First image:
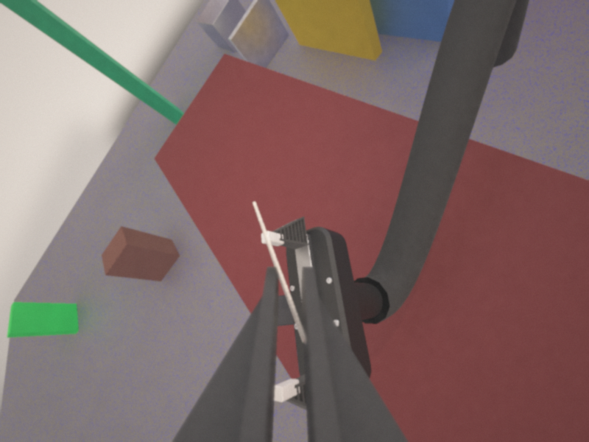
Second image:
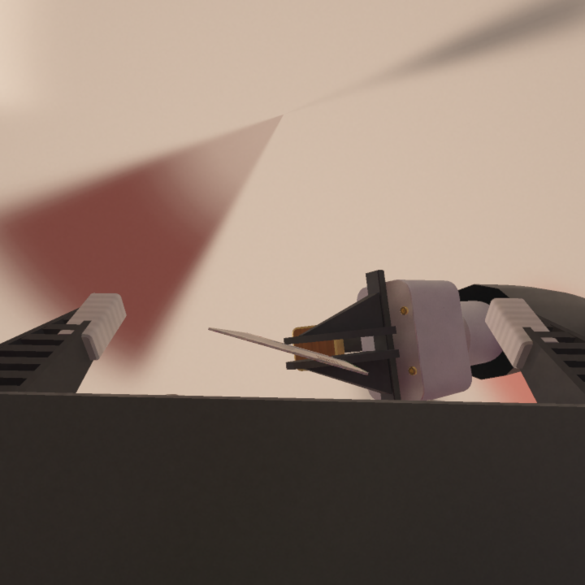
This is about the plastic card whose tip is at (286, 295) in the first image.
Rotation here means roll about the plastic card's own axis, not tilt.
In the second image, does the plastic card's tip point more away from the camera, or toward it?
Toward

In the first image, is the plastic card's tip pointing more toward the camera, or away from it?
Away

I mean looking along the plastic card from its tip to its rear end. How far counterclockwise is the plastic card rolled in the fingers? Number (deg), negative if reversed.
-21

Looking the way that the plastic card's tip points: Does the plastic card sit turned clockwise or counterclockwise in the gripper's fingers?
Counterclockwise
